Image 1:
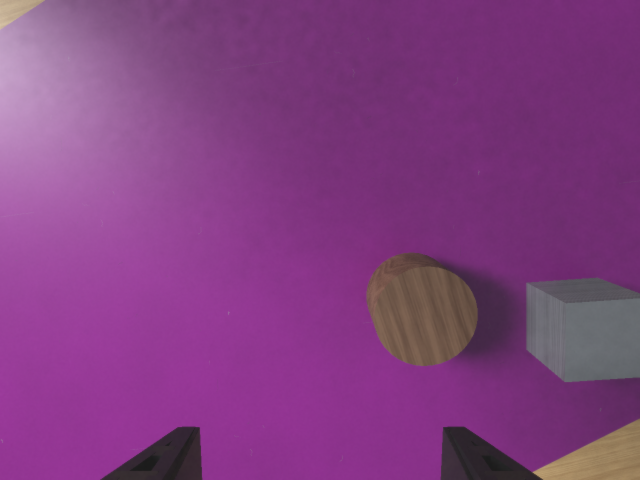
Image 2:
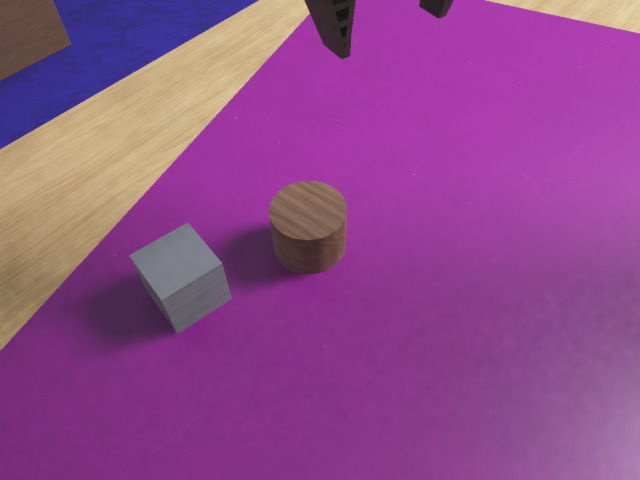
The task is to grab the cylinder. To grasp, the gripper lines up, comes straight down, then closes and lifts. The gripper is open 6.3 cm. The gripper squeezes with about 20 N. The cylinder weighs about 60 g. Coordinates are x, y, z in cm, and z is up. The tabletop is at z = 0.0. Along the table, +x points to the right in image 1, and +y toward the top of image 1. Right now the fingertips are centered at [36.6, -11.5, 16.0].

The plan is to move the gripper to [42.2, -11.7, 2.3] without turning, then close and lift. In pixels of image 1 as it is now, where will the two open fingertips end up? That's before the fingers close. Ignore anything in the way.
[363, 307] and [472, 307]

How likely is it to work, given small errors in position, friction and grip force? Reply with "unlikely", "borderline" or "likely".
likely

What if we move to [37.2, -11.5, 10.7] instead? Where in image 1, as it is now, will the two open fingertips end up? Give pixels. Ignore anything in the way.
[255, 367] and [419, 367]

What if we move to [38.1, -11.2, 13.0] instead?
[270, 390] and [462, 390]
